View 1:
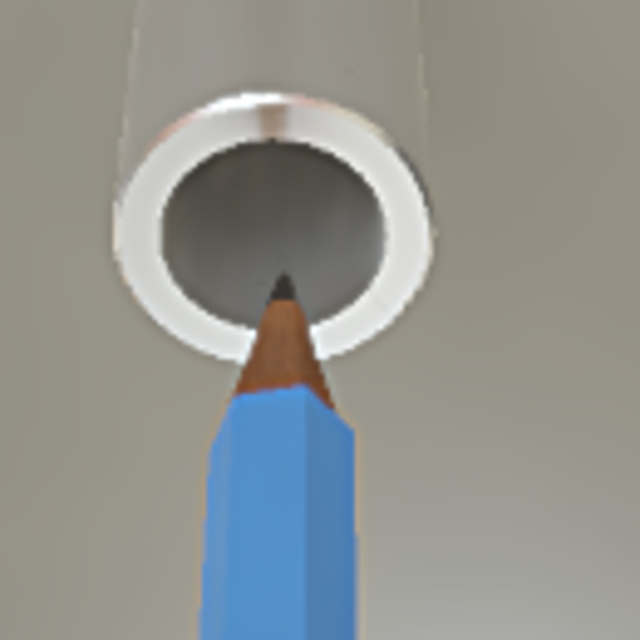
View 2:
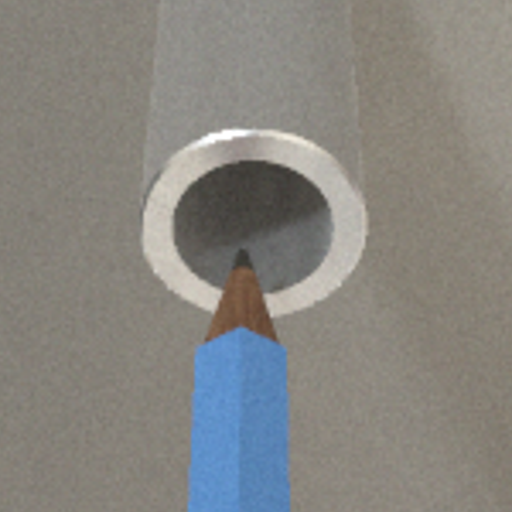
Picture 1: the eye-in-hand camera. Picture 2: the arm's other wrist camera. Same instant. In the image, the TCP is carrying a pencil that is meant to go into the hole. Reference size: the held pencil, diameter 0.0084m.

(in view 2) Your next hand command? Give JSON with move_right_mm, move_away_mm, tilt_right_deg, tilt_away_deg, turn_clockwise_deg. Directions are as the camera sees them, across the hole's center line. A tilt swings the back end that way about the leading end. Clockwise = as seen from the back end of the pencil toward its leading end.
{"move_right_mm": 0.9, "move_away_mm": 0.2, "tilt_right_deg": 0, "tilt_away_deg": 0, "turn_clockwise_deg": 0}
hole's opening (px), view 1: x=273, y=237
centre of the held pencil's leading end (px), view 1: x=284, y=278
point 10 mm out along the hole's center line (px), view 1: x=271, y=331
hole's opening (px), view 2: x=252, y=228
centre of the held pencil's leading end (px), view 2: x=242, y=252
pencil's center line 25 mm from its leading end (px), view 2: x=240, y=444
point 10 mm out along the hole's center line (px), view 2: x=252, y=297
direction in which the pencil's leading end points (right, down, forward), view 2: [-0.01, -0.43, 0.91]
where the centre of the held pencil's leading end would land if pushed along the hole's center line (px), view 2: x=243, y=226
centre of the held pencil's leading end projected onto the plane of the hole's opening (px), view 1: x=284, y=243
